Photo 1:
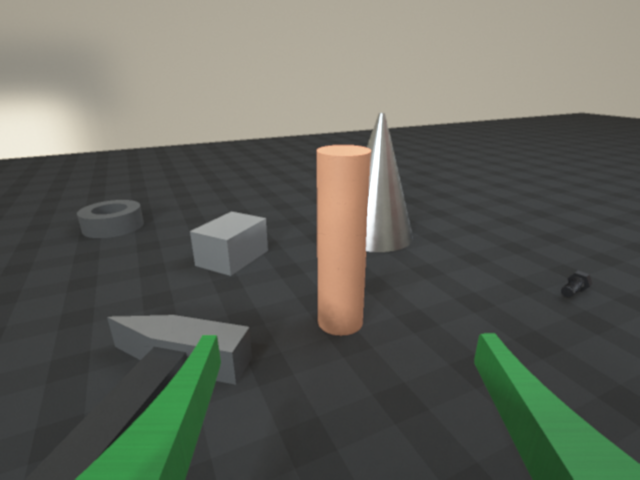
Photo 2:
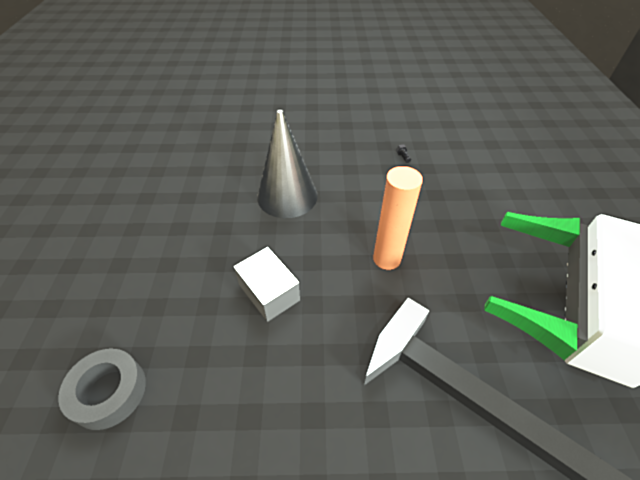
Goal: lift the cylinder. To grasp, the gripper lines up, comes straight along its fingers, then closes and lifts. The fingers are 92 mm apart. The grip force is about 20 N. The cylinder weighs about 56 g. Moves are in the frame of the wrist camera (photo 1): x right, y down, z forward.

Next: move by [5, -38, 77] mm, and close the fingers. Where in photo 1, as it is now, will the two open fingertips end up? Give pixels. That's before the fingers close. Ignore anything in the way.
[263, 241] and [429, 240]

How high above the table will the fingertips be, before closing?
56 mm

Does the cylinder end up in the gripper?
Yes

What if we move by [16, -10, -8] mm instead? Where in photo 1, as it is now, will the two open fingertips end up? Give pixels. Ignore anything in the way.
[260, 326] and [533, 325]

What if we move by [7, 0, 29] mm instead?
[252, 329] and [465, 328]

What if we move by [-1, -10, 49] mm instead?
[243, 299] and [434, 298]

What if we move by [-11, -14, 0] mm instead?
[187, 308] and [444, 307]

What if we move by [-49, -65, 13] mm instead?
[102, 173] and [337, 172]

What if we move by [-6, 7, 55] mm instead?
[236, 332] and [420, 331]
